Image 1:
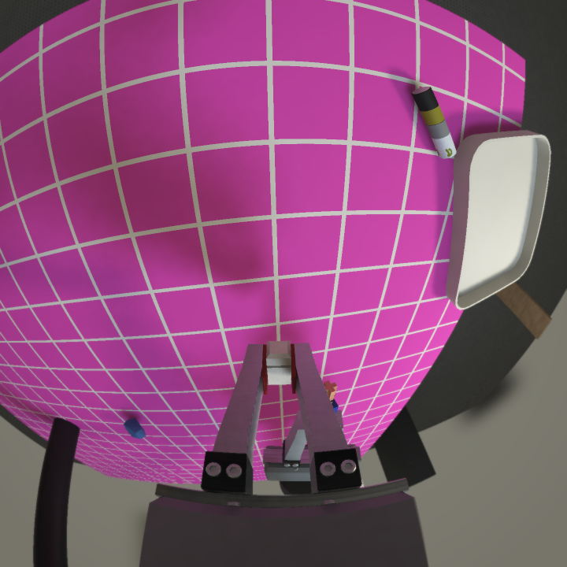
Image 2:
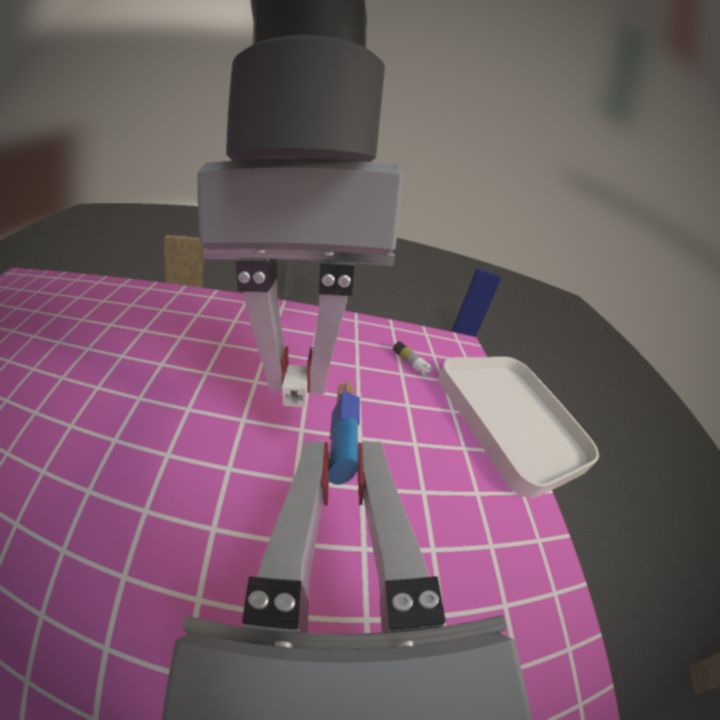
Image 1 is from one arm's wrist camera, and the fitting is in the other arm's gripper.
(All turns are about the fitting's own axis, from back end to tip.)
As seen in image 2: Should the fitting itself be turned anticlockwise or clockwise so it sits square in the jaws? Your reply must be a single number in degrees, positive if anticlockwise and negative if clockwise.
23
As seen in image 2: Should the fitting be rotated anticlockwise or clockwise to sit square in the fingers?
anticlockwise
